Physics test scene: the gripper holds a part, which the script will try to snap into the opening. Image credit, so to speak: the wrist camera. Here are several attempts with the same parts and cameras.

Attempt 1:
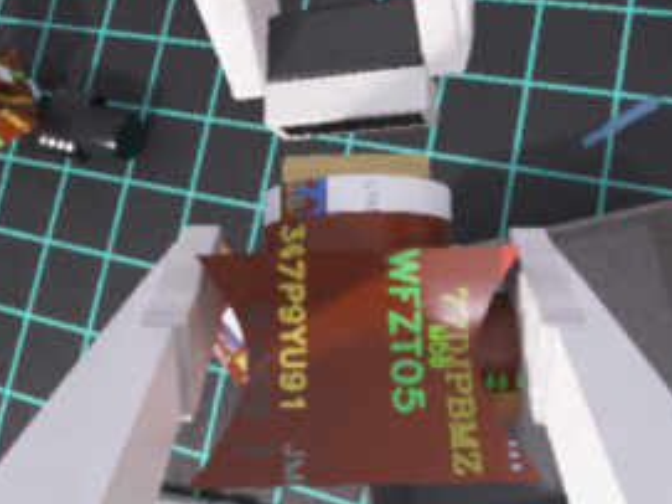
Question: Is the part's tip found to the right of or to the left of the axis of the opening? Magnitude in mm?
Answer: right, 1 mm
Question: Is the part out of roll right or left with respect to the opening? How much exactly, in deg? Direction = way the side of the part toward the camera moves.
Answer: right, 15.6°
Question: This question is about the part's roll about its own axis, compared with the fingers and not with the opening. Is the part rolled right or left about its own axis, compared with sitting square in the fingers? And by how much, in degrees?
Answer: 0.0°
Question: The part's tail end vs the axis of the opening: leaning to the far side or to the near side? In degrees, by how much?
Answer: far side, 1.4°
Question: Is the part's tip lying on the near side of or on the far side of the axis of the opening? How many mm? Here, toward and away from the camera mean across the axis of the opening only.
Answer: far side, 2 mm
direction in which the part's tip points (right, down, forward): [-0.03, -0.95, 0.30]
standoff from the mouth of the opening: 6 mm

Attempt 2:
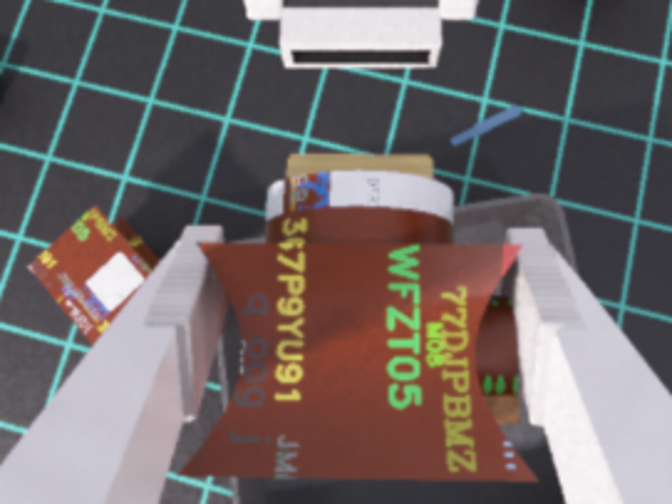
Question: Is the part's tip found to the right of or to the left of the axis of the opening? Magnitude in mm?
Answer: 0 mm
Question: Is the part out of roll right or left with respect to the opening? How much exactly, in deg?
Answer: 0.0°
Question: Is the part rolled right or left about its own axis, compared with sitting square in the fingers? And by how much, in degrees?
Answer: 0.0°
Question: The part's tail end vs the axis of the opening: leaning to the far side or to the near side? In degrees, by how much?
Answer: 0.0°
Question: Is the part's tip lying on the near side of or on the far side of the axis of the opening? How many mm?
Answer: 0 mm
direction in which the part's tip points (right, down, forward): [0.01, -0.94, 0.35]
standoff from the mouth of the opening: 22 mm

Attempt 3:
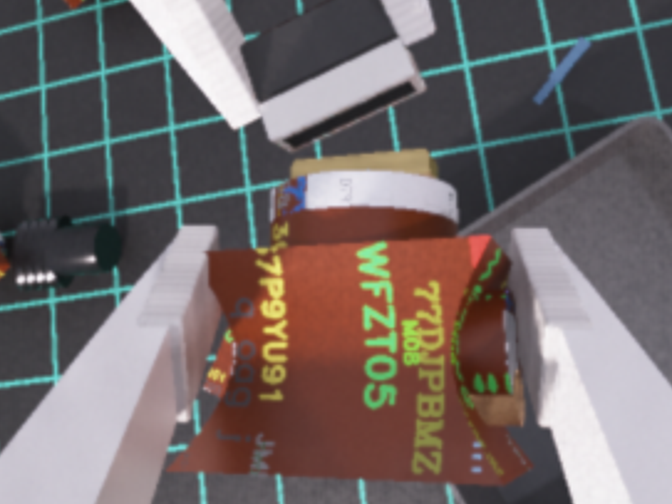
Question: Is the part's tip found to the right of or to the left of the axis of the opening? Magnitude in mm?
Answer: left, 1 mm
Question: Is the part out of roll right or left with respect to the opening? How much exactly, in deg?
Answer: left, 0.6°
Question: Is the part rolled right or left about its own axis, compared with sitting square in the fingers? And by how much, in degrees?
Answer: left, 17.9°
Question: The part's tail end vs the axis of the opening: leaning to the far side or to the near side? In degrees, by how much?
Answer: far side, 0.1°
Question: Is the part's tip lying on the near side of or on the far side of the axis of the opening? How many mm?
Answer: near side, 2 mm
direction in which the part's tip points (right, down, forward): [0.01, -0.94, 0.35]
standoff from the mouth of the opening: 10 mm

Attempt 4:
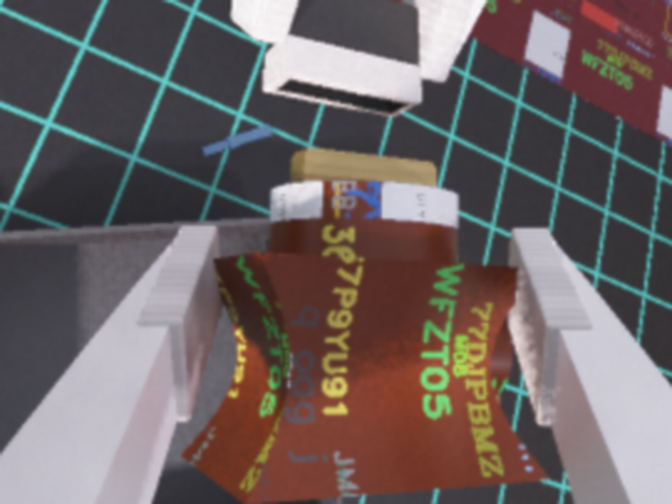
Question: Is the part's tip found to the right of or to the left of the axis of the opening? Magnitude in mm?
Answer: right, 4 mm
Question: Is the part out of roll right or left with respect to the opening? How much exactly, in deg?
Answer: left, 3.3°
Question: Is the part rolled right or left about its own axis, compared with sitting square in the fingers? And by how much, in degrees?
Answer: right, 26.4°
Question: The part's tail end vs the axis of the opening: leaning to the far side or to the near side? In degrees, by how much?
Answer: far side, 6.4°
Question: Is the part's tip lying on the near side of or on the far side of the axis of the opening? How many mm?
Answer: near side, 9 mm
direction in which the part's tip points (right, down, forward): [0.03, -0.97, 0.24]
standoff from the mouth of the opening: 16 mm

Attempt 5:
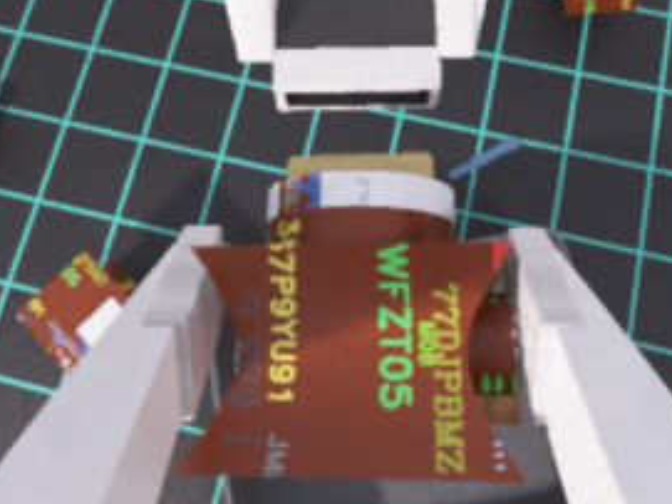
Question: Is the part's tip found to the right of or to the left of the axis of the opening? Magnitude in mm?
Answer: right, 1 mm
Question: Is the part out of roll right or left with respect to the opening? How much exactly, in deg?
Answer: left, 6.6°
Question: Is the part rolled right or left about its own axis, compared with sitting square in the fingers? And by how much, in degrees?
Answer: left, 6.6°
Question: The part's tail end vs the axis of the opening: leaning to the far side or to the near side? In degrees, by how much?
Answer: far side, 2.1°
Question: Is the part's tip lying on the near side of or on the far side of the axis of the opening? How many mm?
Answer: far side, 3 mm
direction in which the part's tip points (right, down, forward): [0.01, -0.94, 0.35]
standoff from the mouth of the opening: 11 mm

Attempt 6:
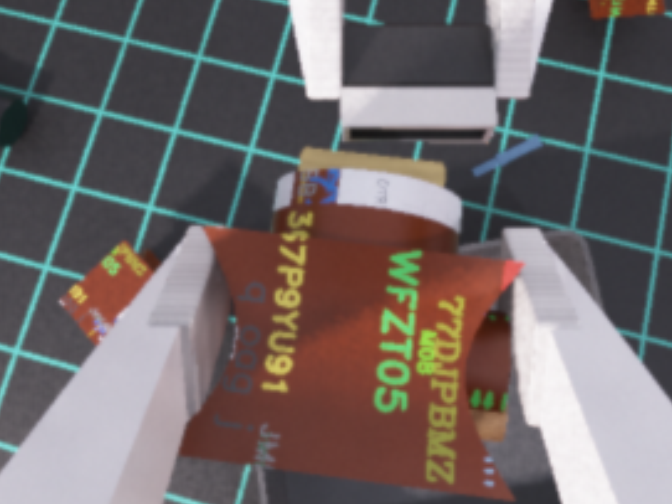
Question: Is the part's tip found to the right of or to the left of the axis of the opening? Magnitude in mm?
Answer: left, 9 mm
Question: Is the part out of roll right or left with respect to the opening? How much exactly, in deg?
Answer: 0.0°
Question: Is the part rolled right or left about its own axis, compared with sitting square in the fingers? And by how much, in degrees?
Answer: 0.0°
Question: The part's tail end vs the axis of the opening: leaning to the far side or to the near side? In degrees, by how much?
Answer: near side, 0.4°
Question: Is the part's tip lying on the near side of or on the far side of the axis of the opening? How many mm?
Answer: near side, 10 mm
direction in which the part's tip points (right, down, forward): [0.12, -0.93, 0.35]
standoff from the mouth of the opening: 9 mm

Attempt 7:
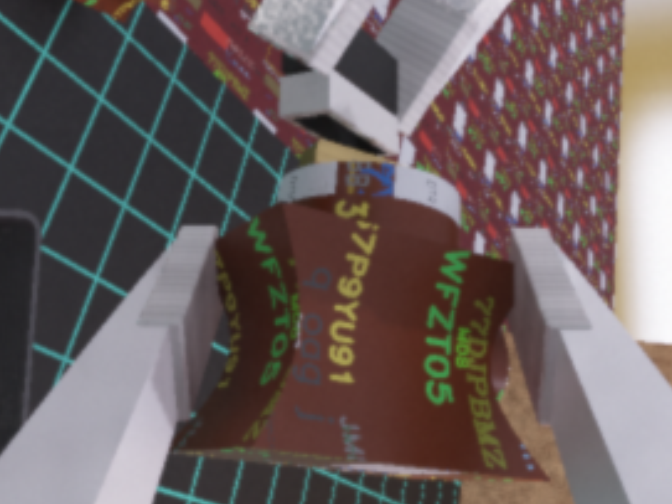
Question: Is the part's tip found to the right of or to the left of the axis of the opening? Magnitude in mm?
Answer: right, 6 mm
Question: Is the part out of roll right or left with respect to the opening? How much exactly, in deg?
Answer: left, 32.3°
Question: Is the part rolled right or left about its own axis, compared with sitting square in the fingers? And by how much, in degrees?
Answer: right, 31.8°
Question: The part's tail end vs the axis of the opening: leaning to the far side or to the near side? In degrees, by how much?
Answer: near side, 6.6°
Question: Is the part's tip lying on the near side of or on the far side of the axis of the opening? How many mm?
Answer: near side, 3 mm
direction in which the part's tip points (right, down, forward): [0.07, -0.89, 0.45]
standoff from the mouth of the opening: 6 mm

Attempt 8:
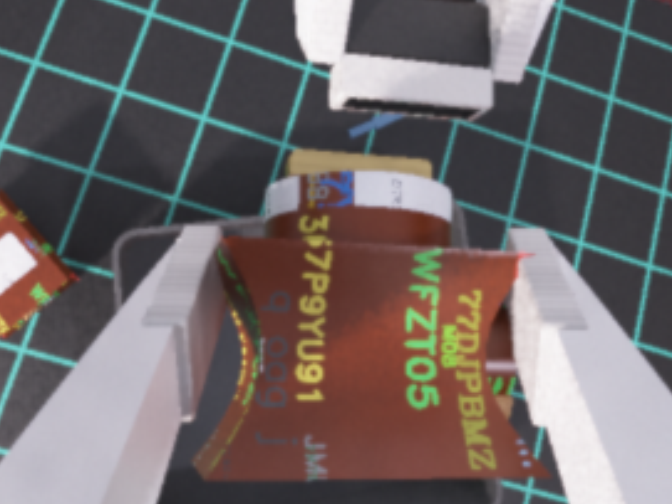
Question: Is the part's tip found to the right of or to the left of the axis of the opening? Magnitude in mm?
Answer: left, 10 mm
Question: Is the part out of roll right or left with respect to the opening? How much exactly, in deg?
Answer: left, 0.6°
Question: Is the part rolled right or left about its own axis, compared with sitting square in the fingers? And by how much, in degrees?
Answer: right, 14.5°
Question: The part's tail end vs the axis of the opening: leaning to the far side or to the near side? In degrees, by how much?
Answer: near side, 3.6°
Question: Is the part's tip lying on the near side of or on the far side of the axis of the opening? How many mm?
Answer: near side, 7 mm
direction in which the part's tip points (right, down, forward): [0.01, -0.94, 0.35]
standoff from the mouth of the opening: 13 mm
